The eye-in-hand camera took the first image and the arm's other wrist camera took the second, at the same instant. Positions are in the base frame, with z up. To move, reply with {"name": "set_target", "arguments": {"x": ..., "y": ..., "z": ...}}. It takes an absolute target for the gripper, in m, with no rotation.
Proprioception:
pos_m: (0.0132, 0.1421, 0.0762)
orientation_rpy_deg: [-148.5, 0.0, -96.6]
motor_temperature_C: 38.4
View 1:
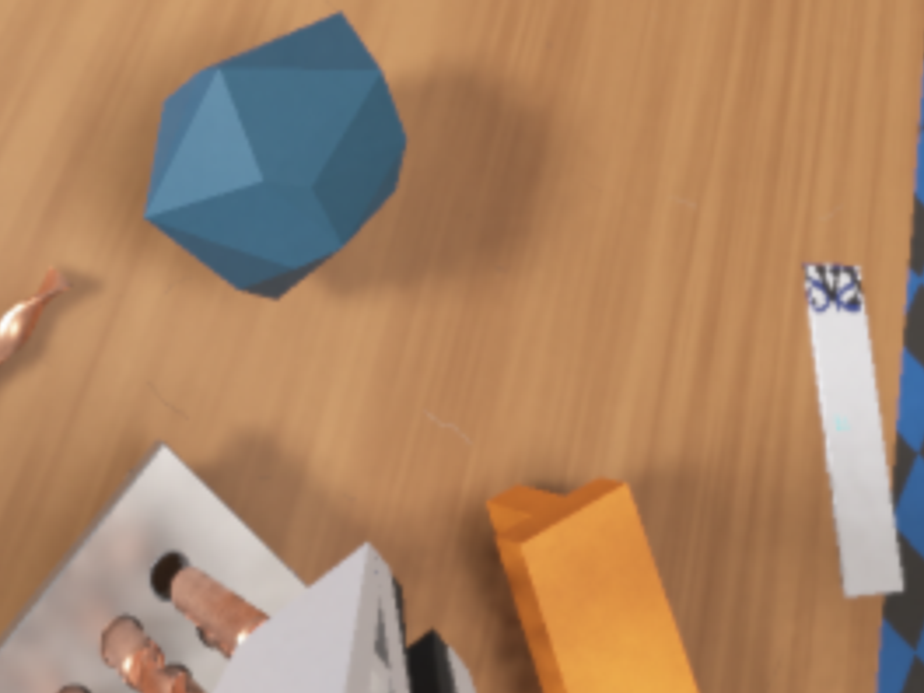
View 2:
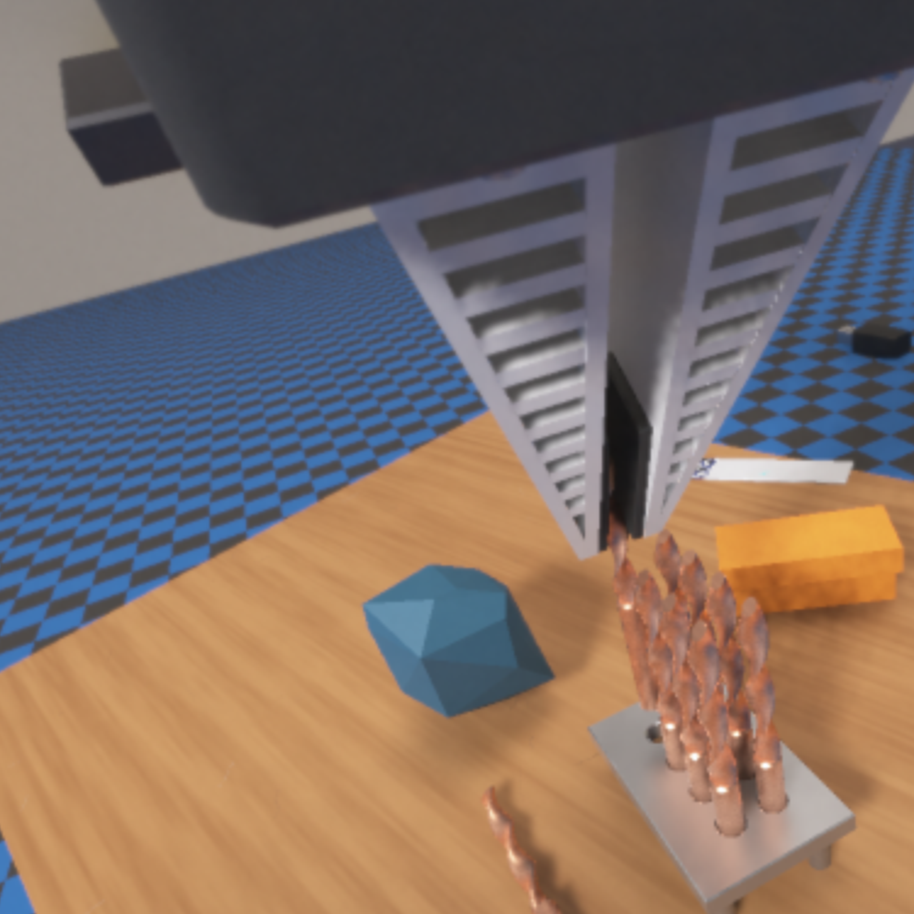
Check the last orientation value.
[-148.5, 0.0, -96.6]

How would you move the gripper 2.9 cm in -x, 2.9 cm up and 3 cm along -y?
{"name": "set_target", "arguments": {"x": -0.0158, "y": 0.1121, "z": 0.1052}}

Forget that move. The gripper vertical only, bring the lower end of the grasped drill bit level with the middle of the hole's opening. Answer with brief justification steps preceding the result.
Now at (0.0132, 0.1421, 0.0762)
Move by (0.0000, 0.0000, -0.0092)
x: 0.0132 + 0.0000 = 0.0132
y: 0.1421 + 0.0000 = 0.1421
z: 0.0762 - 0.0092 = 0.0670
=> {"name": "set_target", "arguments": {"x": 0.0132, "y": 0.1421, "z": 0.0670}}
